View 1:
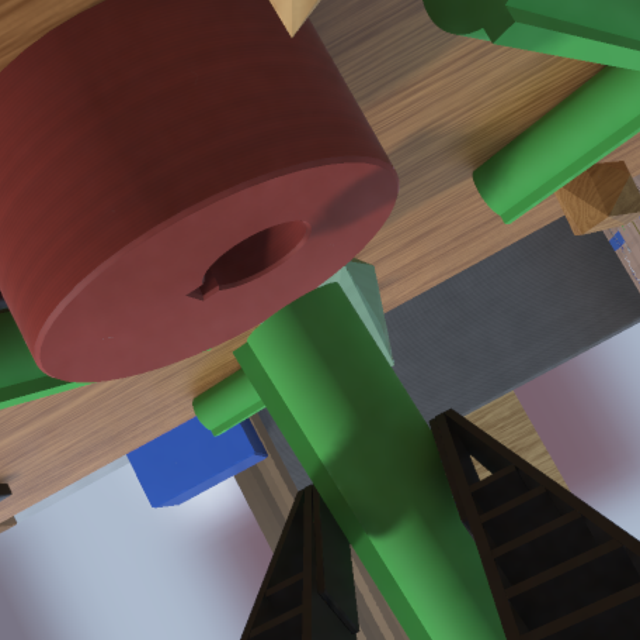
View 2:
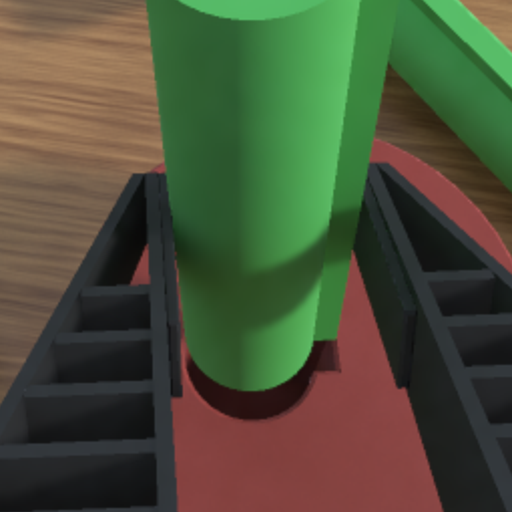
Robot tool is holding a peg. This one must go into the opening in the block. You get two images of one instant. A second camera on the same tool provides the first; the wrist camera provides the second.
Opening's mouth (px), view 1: (257, 257)
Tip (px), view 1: (293, 313)
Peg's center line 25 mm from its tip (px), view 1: (362, 424)
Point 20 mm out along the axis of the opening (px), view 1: (305, 347)
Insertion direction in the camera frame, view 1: [-0.47, -0.88, 0.11]
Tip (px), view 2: (248, 328)
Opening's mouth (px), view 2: (249, 353)
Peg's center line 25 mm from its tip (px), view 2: (249, 259)
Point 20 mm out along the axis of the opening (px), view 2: (257, 315)
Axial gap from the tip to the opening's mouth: 13 mm
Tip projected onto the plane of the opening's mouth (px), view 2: (244, 352)
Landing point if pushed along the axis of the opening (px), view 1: (261, 255)
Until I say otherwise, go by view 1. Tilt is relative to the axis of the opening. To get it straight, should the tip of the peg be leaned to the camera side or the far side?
Lean it 4° to the far side.
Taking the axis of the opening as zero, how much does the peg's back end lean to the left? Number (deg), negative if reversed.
-4
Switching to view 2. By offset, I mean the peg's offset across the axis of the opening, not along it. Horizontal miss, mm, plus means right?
-1 mm
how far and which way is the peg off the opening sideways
1 mm left
